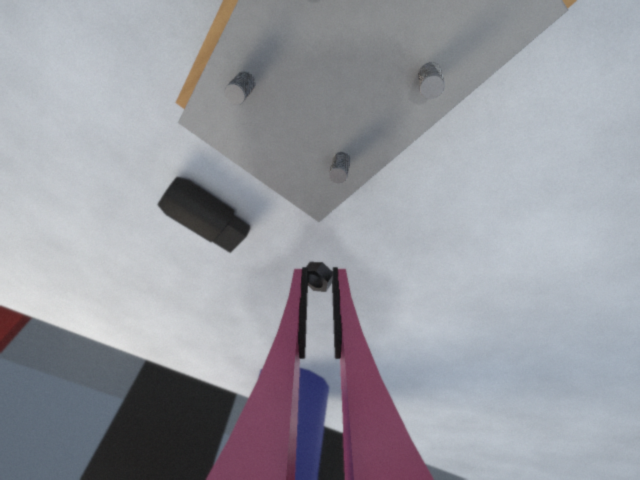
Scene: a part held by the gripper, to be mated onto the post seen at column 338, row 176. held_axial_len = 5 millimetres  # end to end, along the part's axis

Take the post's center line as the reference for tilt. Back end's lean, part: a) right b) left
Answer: b
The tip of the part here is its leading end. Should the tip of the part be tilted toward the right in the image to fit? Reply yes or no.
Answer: no
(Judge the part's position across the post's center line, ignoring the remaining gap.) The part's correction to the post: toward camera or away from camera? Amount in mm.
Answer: Toward camera, 33.2 mm.
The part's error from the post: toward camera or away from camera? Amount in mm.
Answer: Away from camera, 33.2 mm.
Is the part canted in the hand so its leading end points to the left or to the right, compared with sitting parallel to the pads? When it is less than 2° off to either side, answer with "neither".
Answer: Right
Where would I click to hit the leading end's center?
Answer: (321, 271)
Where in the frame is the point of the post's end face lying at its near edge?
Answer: (339, 168)
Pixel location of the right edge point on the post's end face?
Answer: (347, 178)
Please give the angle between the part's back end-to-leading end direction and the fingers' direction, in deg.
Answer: 28
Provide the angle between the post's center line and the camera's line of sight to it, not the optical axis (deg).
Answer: 34
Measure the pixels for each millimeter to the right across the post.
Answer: 3.2
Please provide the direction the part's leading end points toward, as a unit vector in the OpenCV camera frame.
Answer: [0.46, -0.60, 0.65]
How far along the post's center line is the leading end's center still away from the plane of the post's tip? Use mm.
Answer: 11.3 mm
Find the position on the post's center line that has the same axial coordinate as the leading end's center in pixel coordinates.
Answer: (333, 198)
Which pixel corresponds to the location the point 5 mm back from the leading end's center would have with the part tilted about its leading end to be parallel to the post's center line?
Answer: (319, 282)
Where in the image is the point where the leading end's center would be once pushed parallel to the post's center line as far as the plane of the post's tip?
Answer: (326, 248)
